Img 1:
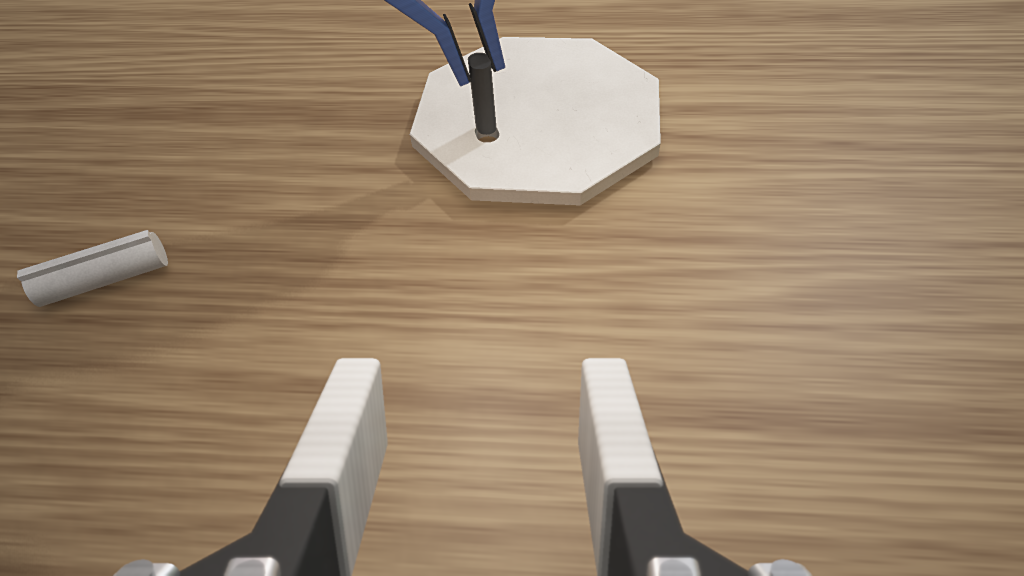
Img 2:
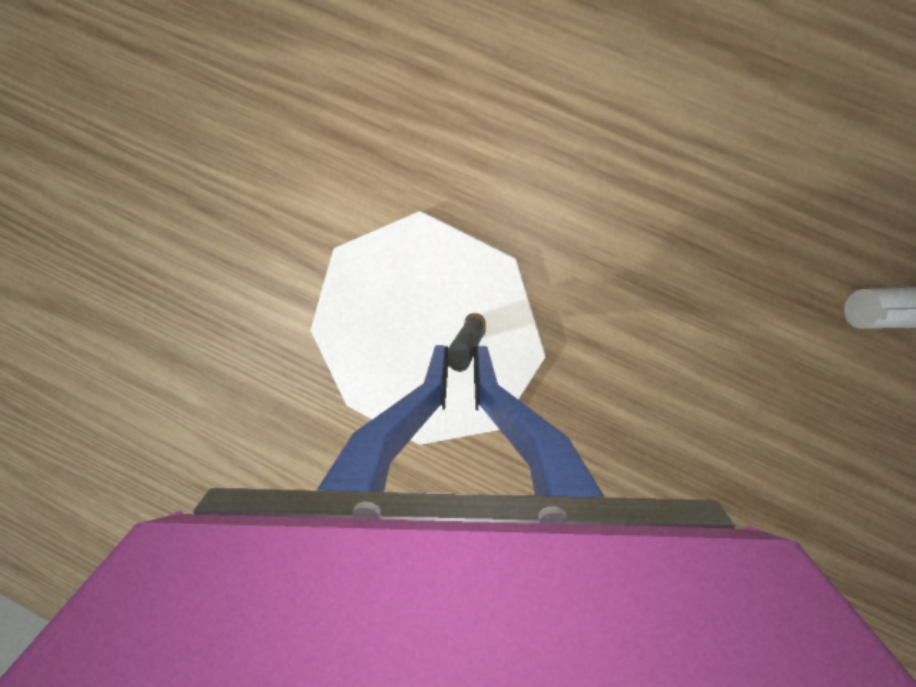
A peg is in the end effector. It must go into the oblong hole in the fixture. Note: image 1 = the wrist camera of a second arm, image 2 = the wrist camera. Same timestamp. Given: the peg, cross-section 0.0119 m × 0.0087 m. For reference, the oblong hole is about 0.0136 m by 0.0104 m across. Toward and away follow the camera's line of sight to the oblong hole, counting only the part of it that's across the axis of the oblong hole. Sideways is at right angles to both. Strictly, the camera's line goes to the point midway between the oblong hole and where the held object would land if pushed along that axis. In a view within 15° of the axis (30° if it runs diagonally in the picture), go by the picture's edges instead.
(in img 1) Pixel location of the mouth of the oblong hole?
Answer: [487, 132]
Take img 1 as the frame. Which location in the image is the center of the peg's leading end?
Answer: [485, 126]
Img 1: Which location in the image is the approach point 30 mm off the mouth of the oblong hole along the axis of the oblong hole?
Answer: [481, 75]
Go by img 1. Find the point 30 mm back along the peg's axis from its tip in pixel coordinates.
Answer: [479, 67]
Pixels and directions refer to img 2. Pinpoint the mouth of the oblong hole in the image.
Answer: [474, 326]
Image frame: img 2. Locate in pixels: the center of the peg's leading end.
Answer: [473, 330]
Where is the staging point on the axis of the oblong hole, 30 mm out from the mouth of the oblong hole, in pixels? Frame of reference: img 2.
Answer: [462, 348]
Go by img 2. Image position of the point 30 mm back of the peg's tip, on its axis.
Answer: [460, 353]
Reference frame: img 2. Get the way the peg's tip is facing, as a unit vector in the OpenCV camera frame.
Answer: [0.22, -0.33, 0.92]
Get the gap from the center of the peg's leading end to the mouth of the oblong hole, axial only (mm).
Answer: 3.0 mm
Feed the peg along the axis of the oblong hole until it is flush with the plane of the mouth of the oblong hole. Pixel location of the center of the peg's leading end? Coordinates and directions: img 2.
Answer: [474, 328]
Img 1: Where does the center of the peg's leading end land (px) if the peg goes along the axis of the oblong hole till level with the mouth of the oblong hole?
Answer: [486, 131]
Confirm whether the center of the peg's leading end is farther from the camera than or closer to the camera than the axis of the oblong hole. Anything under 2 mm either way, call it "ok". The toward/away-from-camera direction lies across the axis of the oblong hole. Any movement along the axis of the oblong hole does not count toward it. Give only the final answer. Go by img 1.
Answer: ok
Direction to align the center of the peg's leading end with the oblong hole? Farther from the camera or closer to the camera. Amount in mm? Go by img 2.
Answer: closer, 0.8 mm
